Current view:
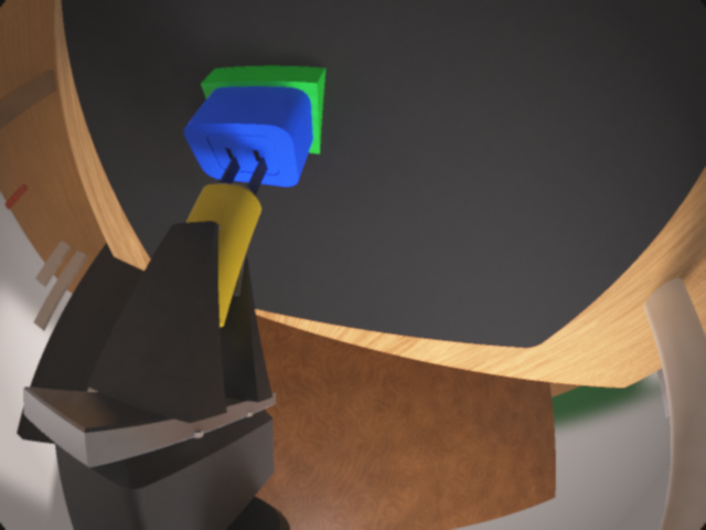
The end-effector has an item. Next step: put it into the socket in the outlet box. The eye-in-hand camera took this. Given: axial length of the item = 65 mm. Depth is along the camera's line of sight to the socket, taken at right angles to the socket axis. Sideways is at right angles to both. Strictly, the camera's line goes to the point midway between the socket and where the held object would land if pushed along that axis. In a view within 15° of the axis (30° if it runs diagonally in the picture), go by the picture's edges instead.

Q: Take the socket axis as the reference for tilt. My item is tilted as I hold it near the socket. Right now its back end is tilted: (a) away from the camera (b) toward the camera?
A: b
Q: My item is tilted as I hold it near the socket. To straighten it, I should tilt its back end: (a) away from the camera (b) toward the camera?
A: a
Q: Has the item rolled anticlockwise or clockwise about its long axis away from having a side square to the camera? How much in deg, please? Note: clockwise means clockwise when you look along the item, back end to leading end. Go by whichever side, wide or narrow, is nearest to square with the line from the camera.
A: anticlockwise, 36°
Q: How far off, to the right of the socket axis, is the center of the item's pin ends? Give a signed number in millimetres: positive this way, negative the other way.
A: 4.2
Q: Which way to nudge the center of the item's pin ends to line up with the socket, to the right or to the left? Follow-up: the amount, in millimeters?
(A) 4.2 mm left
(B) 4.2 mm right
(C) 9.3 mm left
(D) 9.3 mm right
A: A
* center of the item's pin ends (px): (250, 162)
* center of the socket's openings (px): (243, 154)
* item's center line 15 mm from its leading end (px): (236, 190)
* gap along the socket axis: 3.0 mm
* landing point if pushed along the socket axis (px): (253, 156)
